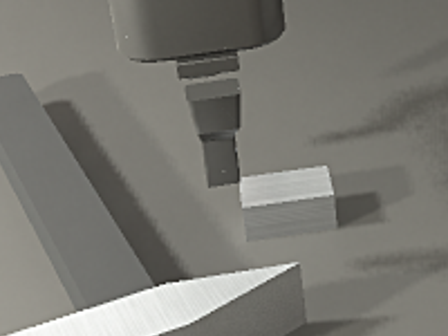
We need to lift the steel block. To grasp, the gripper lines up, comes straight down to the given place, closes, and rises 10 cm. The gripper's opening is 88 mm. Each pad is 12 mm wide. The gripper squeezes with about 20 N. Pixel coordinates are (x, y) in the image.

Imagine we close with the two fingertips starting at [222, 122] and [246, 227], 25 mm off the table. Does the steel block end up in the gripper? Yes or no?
No
